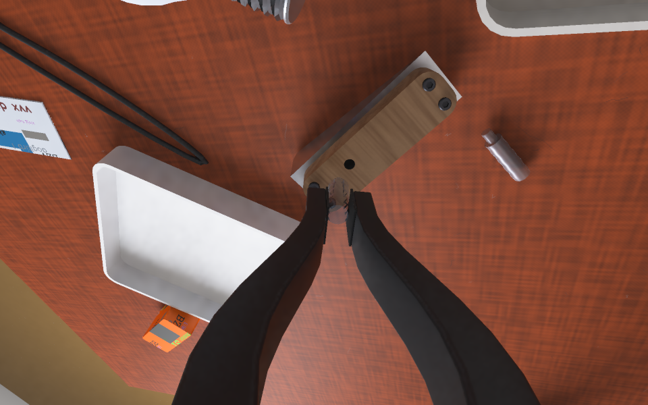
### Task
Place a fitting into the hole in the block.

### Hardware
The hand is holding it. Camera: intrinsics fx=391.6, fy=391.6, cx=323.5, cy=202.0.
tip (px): (338, 182)
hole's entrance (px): (349, 164)
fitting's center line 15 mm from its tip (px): (338, 198)
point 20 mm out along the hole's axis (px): (353, 183)
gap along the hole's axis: 10.0 mm
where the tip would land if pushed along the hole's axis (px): (337, 172)
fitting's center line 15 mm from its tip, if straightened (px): (340, 198)
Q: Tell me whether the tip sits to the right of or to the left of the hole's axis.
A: left
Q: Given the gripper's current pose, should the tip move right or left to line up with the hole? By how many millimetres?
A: 5.4 mm right
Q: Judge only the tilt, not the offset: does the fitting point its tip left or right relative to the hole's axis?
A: right
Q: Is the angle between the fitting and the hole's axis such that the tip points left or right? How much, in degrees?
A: 3° right
